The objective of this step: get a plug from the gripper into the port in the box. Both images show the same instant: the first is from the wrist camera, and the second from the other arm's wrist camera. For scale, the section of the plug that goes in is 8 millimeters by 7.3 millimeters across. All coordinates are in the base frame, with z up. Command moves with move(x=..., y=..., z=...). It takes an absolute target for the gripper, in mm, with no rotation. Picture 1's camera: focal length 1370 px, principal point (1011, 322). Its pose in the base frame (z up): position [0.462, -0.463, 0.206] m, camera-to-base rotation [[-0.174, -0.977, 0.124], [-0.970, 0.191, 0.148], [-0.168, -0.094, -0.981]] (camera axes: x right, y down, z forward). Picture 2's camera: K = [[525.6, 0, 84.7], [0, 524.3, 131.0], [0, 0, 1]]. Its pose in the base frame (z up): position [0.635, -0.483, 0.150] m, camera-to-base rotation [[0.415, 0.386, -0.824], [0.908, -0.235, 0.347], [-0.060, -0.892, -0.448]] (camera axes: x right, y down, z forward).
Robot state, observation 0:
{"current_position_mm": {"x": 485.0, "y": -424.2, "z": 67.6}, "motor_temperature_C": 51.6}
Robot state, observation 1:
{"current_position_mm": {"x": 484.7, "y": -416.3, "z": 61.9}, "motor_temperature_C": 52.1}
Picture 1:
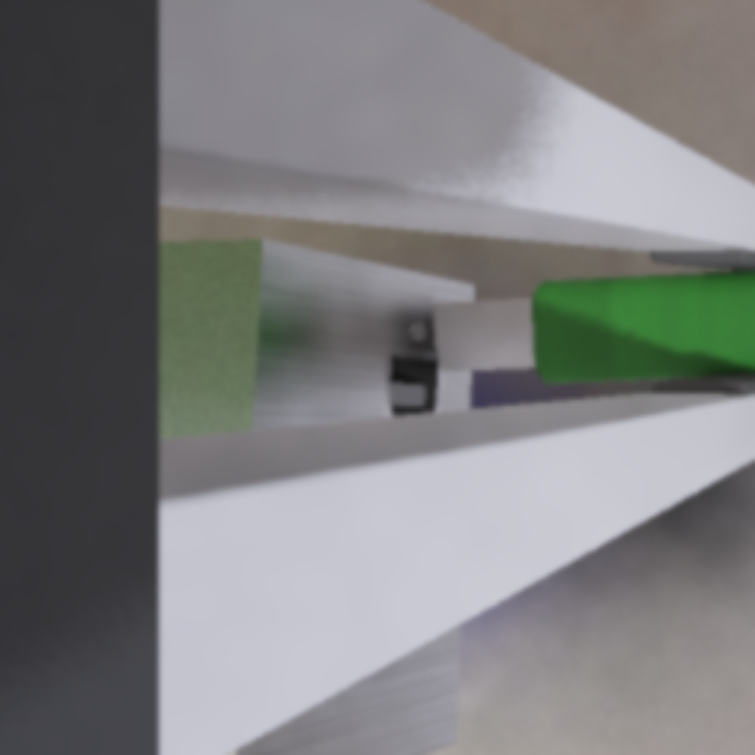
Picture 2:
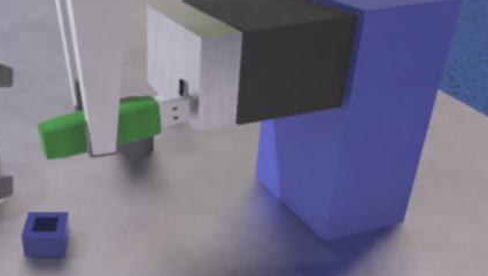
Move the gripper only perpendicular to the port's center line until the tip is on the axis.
move(x=478.4, y=-415.2, z=65.7)
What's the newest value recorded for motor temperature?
52.1 C
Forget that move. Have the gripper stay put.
move(x=484.7, y=-416.3, z=61.9)
